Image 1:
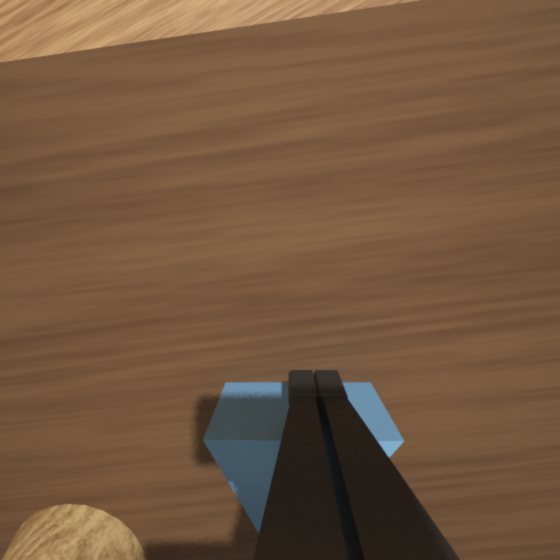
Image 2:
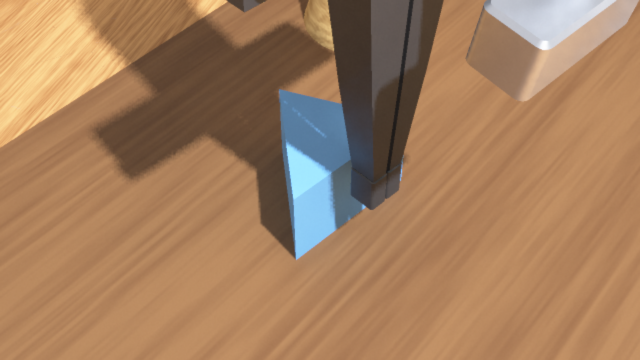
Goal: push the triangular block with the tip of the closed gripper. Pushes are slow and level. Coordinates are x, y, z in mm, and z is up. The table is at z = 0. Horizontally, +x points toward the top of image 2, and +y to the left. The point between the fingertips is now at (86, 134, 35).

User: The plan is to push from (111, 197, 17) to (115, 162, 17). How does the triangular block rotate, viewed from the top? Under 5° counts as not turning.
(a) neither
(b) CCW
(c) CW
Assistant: a
